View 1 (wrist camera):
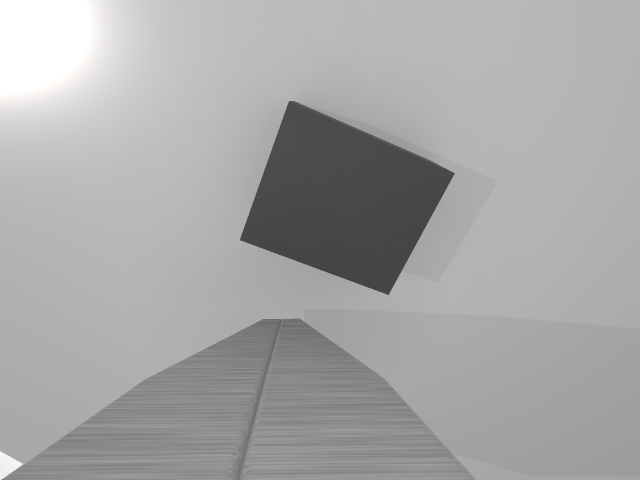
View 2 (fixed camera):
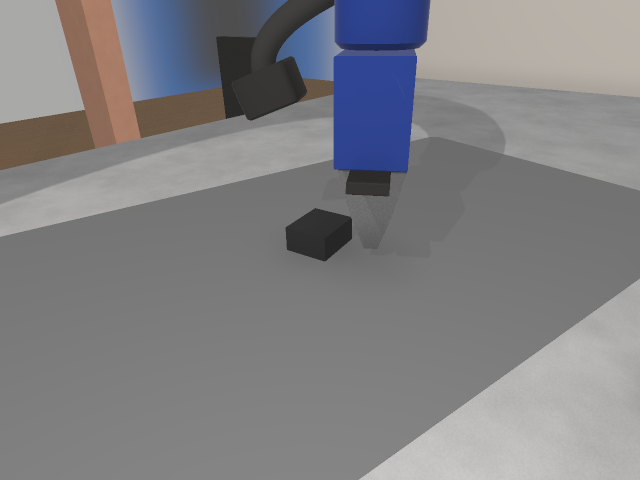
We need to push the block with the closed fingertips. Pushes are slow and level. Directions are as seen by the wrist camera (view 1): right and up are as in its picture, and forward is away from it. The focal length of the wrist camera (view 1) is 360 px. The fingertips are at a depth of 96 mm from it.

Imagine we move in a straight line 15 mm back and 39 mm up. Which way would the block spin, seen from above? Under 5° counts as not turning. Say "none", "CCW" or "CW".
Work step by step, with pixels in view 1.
The push goes from [282, 330] to [274, 172].
In view 1, it goes mostly up.
The center of mass is at [341, 197].
The push's line passes left of the center of mass.
Pushing up, left of the center of mass, turns it clockwise.
Answer: CW
